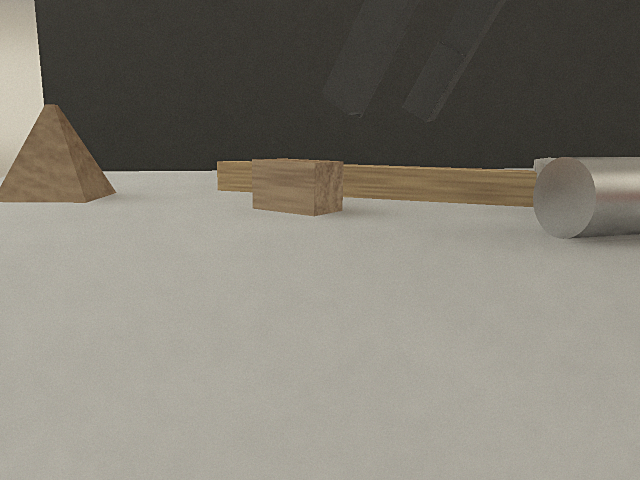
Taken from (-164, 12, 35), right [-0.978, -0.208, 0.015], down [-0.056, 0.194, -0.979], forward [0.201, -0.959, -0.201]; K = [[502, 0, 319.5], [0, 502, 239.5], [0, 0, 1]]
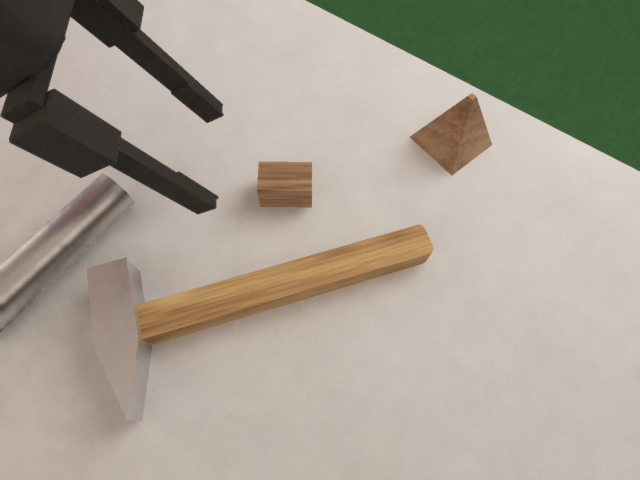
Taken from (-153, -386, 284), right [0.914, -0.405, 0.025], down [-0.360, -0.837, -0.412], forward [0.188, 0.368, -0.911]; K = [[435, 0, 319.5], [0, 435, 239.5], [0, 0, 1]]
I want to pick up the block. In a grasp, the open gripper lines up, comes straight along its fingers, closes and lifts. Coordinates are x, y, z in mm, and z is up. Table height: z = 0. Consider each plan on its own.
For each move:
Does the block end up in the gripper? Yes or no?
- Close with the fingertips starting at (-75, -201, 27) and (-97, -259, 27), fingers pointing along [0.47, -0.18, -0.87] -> No
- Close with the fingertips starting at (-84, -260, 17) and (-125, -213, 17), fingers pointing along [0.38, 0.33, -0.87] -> No
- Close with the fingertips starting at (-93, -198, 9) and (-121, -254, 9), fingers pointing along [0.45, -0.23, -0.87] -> Yes
